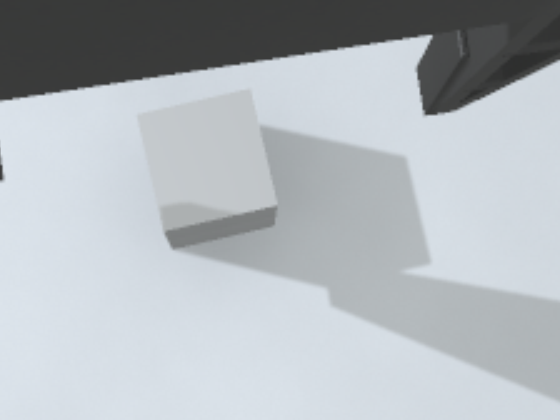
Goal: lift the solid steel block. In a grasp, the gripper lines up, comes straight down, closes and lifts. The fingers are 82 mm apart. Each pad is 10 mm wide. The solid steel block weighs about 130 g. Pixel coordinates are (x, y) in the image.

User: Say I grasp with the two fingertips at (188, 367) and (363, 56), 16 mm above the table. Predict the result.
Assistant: It slips out as the fingers close.
